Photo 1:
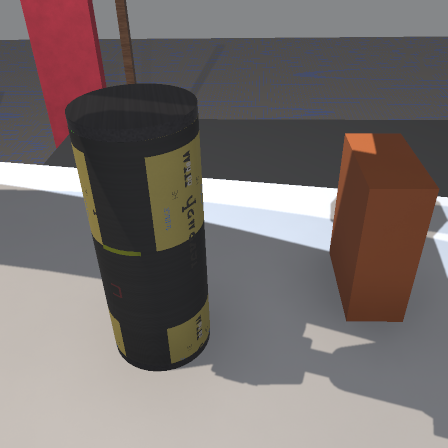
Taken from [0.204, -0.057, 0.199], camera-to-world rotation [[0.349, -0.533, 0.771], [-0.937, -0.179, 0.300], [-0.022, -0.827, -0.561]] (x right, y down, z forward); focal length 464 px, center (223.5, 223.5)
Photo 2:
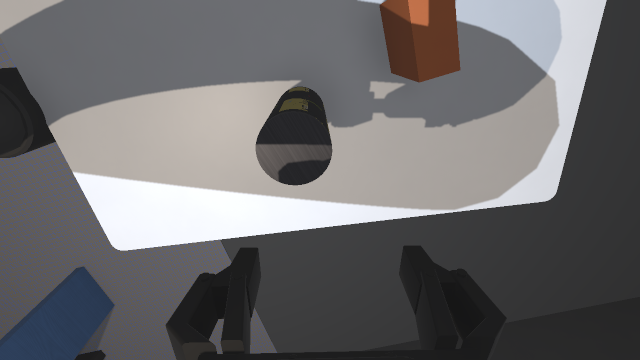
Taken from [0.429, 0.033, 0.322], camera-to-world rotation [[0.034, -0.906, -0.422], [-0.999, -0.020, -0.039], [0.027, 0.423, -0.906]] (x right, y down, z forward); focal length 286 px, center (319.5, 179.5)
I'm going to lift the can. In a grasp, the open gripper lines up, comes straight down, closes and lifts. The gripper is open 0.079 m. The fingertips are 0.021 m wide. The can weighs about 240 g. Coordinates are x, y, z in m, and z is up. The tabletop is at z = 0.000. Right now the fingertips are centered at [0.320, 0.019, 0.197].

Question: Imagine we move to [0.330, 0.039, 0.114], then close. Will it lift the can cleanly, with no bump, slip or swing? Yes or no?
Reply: No

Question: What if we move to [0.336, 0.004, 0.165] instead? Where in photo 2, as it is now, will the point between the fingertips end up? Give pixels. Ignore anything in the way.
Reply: [353, 208]

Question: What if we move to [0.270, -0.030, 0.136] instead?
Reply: [382, 259]

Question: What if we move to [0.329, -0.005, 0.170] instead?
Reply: [367, 221]

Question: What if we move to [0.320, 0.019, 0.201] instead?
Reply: [331, 266]
